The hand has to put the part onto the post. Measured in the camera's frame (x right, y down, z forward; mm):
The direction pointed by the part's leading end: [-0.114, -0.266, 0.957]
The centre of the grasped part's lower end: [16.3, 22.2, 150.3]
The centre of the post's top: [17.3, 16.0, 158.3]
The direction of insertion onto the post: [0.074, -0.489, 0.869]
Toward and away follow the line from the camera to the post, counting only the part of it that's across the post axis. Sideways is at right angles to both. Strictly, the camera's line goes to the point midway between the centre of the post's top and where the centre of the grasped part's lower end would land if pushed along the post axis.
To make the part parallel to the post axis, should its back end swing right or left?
Left
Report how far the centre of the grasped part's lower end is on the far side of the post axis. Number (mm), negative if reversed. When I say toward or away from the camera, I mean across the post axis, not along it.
1.5
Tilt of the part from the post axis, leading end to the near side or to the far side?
Far side
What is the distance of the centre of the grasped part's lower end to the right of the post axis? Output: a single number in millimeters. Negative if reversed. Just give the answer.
-0.4
